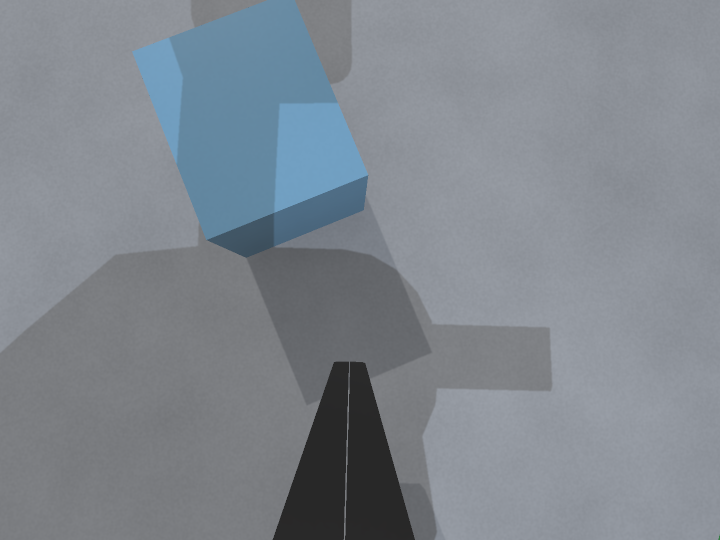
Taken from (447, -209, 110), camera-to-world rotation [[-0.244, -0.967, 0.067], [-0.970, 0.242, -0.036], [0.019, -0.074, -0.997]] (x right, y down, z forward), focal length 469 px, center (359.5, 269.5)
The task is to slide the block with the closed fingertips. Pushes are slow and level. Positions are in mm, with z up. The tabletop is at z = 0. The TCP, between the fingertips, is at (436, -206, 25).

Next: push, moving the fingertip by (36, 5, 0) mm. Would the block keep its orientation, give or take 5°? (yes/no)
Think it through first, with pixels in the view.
The push goes from (349, 370) to (277, 183).
In the view, it goes mostly up.
The center of mass is at (265, 143). Projected to the push's height, it's at (255, 124).
The push's line passes through the center of mass.
Pushing up, through the center of mass, slides it with almost no turn.
Answer: yes
